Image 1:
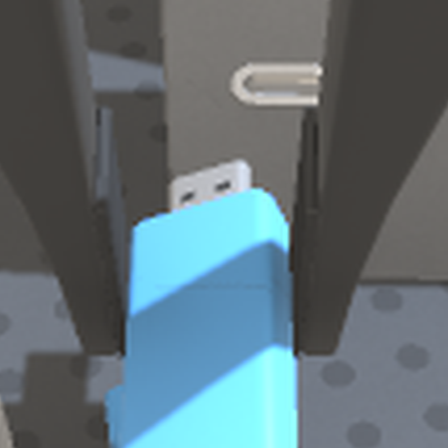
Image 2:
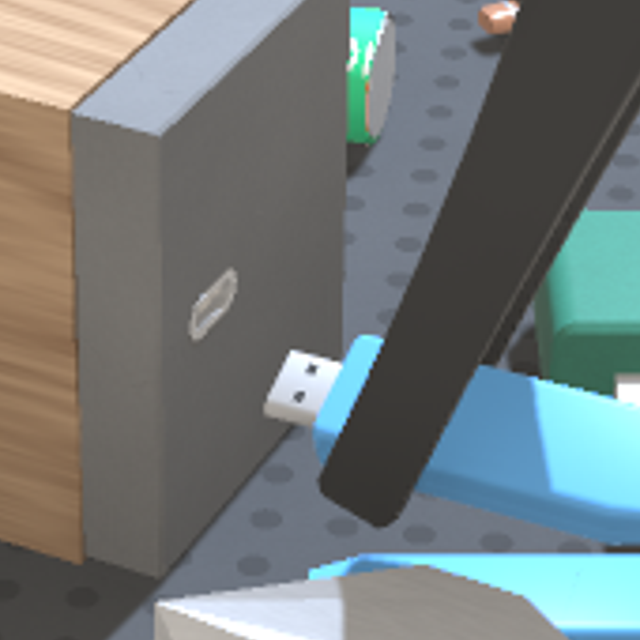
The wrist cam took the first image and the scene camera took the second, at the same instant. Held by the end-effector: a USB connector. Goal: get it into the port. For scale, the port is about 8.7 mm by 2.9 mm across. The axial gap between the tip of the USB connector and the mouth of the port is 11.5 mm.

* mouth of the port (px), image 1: [285, 84]
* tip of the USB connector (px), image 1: [210, 177]
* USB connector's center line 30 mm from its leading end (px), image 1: [208, 421]
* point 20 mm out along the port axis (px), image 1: [285, 222]
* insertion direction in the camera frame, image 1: [0.03, -0.75, 0.66]
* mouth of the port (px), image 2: [213, 304]
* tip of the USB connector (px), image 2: [278, 382]
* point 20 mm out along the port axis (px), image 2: [379, 350]
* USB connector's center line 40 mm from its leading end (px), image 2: [633, 476]
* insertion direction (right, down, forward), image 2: [-0.90, -0.25, 0.35]
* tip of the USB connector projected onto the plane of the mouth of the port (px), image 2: [182, 355]
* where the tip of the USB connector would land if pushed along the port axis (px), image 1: [214, 100]

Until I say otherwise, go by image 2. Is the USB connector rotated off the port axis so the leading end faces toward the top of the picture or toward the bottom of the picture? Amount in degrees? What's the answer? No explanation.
down, 1°

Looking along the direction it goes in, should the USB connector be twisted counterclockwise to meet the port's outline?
No.

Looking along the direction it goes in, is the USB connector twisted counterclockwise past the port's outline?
Yes.

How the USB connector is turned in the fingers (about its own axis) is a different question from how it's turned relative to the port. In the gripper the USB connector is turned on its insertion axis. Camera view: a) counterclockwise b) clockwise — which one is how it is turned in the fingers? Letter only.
a

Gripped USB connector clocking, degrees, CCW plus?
+22°

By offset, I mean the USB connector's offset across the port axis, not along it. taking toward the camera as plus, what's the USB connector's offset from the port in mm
+4.5 mm

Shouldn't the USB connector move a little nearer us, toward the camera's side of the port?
No

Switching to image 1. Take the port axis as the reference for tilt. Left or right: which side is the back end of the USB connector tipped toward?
Right
